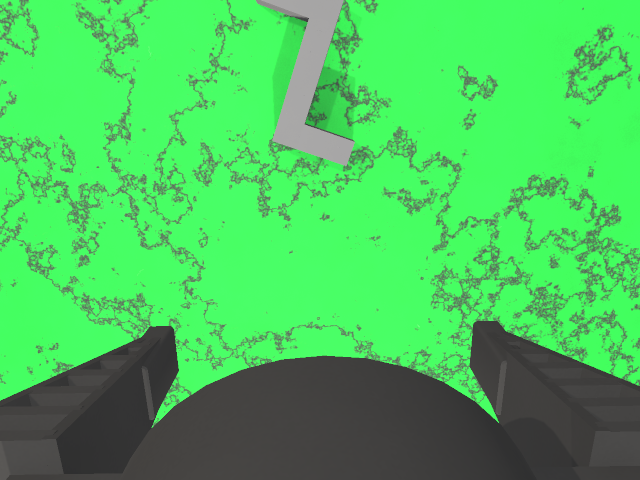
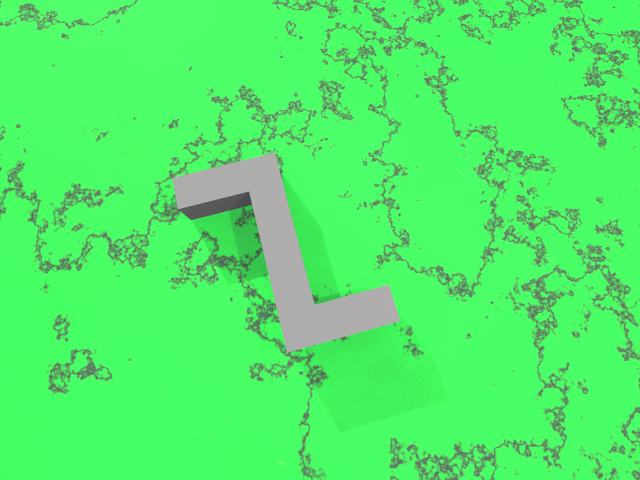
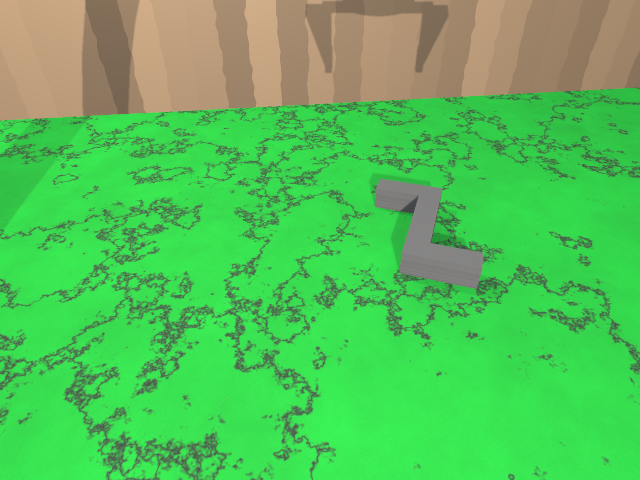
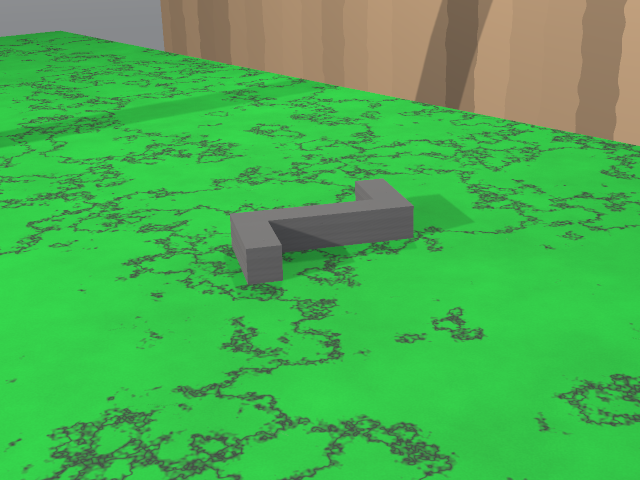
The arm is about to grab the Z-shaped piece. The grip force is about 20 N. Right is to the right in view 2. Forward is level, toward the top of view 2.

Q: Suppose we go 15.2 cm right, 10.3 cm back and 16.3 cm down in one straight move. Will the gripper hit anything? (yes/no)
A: no
